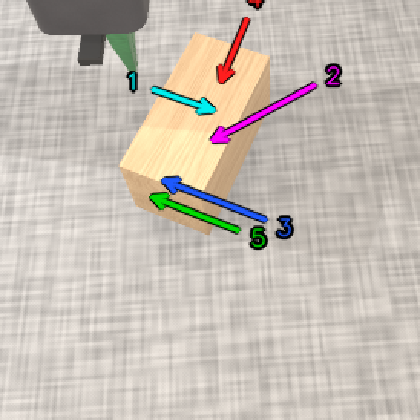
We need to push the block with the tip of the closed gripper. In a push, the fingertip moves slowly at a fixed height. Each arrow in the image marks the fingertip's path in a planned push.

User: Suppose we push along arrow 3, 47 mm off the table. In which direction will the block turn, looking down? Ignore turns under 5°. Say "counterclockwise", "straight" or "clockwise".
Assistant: clockwise
